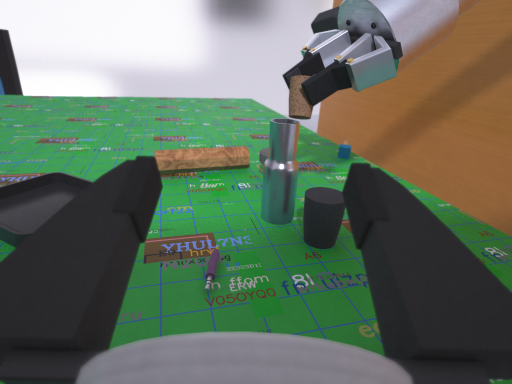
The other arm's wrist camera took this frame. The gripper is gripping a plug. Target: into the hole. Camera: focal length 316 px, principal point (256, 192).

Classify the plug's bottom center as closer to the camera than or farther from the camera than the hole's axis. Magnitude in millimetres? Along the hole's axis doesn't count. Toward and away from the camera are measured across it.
Unclear from this view: probably between 18.0 mm closer and 2.0 mm farther. I'd look again from closer, or from another side.
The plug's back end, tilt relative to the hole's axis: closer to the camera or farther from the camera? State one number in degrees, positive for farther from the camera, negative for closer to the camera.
19
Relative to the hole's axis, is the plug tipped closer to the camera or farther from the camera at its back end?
farther
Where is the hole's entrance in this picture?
(285, 121)
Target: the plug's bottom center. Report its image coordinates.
(299, 117)
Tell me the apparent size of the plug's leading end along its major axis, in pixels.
22 px
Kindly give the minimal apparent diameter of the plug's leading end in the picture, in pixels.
4 px
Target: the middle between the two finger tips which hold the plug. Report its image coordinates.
(297, 90)
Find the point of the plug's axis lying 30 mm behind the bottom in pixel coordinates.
(303, 83)
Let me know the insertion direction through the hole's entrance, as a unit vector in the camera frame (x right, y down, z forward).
[-0.05, 0.92, 0.40]
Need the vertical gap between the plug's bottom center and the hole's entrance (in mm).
4.6 mm
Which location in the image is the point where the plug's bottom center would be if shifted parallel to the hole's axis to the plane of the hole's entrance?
(299, 122)
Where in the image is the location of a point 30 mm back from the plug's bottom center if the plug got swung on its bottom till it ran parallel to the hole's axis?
(303, 81)
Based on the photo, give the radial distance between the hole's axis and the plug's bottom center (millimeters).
12.9 mm
